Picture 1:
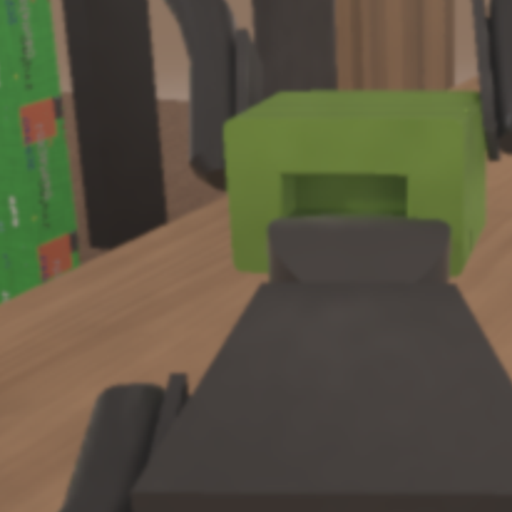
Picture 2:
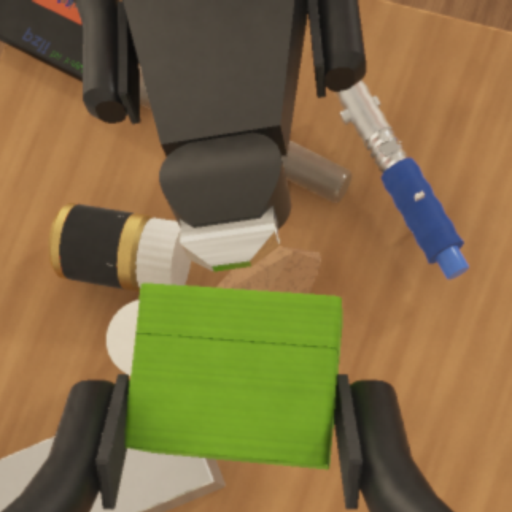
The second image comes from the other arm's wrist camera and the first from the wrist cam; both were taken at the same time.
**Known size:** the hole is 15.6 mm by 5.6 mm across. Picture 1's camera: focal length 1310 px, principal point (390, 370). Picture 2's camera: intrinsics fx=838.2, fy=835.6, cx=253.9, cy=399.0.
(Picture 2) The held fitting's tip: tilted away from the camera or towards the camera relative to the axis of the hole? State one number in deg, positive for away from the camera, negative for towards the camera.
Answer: -14.8

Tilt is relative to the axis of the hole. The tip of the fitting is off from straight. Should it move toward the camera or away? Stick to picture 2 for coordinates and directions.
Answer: away

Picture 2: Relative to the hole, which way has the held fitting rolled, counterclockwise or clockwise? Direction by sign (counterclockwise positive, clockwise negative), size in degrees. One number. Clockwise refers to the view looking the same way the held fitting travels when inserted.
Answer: -3.5

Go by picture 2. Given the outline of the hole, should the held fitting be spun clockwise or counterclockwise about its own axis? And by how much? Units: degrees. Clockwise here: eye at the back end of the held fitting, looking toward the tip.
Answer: Counterclockwise, 3.5 degrees

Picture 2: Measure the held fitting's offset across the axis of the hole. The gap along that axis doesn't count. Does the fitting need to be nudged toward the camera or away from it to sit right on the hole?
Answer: Toward it

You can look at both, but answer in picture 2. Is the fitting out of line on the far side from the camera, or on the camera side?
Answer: On the far side from the camera, 1.9 mm.

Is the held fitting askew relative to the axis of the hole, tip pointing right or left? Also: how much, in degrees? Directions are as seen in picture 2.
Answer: Right, 8.2 degrees

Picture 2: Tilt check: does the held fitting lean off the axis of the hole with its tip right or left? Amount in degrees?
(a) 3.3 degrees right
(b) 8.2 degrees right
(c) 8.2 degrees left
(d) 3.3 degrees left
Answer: b

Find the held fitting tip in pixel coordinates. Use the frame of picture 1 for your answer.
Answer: (360, 222)

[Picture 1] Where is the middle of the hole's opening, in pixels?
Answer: (344, 198)

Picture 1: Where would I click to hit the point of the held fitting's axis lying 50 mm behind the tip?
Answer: (355, 485)

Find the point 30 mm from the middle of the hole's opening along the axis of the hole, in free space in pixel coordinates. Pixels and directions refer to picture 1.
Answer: (281, 262)

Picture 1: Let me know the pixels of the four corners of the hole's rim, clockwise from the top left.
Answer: (280, 175), (406, 176), (407, 221), (283, 220)

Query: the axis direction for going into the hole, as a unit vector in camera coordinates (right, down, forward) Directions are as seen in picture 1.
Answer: [0.18, -0.34, 0.92]

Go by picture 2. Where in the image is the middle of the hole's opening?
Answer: (246, 304)

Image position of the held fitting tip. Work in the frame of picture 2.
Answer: (231, 266)

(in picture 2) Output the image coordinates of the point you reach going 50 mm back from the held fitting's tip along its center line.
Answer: (217, 17)

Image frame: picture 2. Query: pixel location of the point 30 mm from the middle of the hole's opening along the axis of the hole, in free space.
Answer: (265, 117)

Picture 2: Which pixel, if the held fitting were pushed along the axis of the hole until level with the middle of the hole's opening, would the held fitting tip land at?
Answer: (227, 304)

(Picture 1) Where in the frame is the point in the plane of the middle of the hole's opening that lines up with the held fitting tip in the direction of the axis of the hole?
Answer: (370, 210)
